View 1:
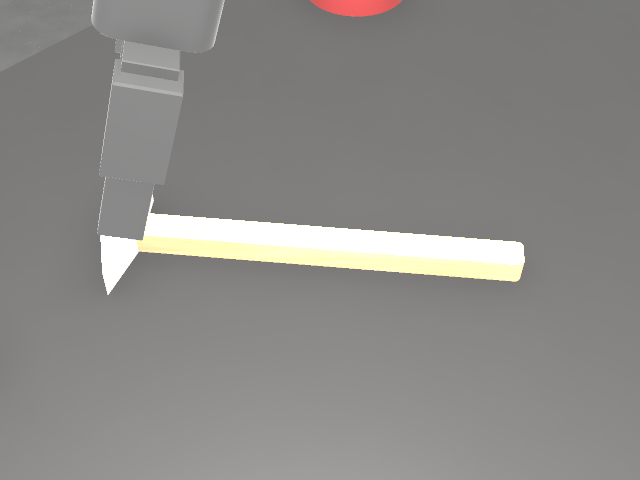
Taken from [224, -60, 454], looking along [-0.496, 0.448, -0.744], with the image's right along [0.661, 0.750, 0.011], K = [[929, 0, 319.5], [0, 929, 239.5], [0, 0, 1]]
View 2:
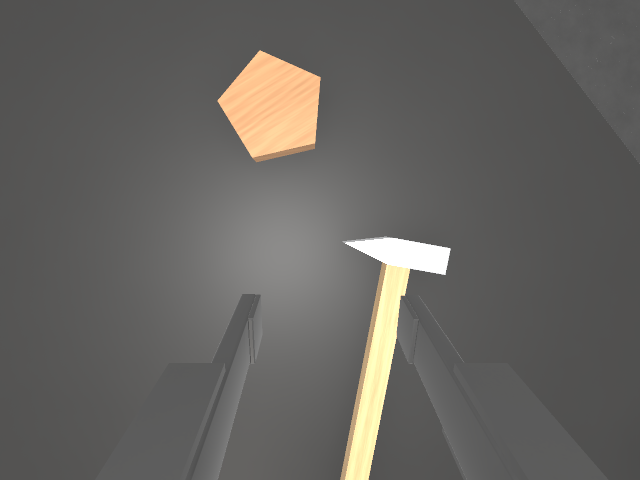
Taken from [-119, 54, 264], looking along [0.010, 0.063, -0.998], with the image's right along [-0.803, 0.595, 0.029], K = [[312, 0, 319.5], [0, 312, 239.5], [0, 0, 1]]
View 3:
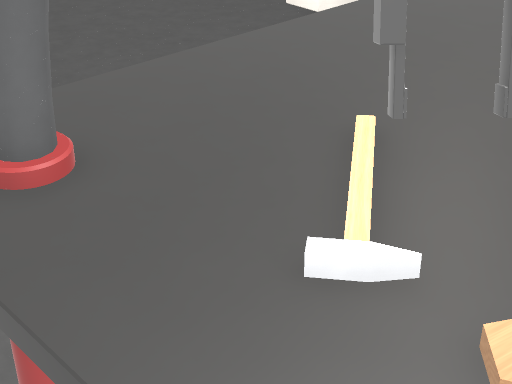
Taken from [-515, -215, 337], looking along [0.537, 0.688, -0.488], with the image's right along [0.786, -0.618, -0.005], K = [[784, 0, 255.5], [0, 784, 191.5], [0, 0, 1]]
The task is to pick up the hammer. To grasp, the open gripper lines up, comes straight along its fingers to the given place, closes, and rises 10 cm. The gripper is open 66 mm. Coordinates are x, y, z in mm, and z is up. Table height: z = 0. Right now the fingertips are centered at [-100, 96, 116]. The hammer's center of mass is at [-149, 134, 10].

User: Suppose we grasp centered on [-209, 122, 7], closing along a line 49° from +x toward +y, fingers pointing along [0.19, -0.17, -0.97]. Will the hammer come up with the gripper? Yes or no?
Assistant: No
